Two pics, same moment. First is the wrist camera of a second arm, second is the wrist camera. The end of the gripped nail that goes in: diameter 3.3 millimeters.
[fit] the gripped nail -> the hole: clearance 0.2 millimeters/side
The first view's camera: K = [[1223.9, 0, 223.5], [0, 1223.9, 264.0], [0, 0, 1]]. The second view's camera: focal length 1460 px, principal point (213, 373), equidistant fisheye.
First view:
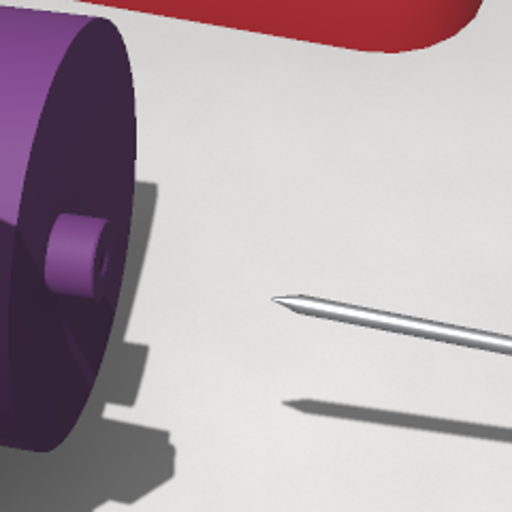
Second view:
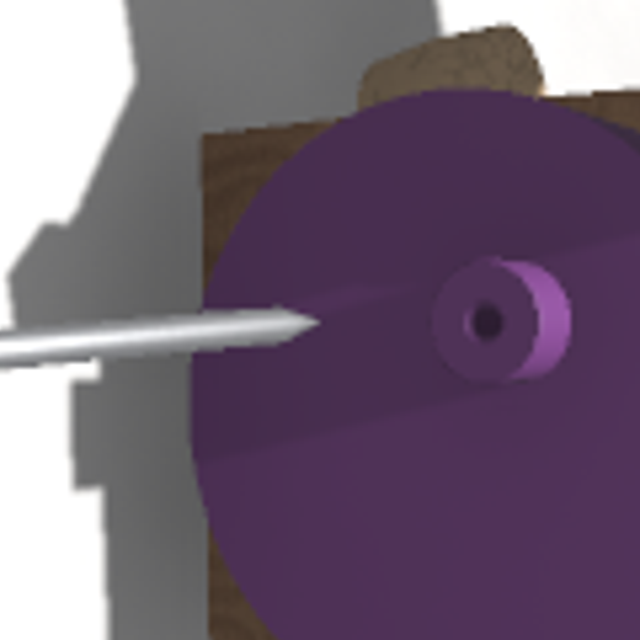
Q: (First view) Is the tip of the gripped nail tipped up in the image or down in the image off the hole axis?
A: up
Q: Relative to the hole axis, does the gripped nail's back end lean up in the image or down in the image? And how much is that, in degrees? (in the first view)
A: down, 3°
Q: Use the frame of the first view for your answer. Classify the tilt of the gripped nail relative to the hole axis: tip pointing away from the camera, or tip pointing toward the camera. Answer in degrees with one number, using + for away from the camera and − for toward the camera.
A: -10
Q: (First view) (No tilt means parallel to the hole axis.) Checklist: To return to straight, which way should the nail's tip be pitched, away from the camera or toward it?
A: The tip should be pitched 10° away from the camera.
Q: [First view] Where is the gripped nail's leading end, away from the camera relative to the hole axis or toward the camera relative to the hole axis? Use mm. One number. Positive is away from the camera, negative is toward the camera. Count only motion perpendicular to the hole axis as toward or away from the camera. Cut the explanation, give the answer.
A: +3.0
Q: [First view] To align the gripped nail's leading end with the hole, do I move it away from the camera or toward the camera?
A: toward
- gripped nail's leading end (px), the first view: (271, 298)
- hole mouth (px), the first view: (103, 261)
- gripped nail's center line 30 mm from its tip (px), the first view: (443, 332)
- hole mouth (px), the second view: (484, 322)
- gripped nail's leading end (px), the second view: (315, 321)
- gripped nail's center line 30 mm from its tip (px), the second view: (69, 343)
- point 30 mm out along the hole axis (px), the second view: (342, 322)
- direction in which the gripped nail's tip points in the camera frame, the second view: [0.74, -0.08, 0.67]
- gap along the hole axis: 29.1 mm
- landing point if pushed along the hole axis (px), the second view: (455, 321)
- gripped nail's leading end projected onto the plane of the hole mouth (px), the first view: (105, 274)
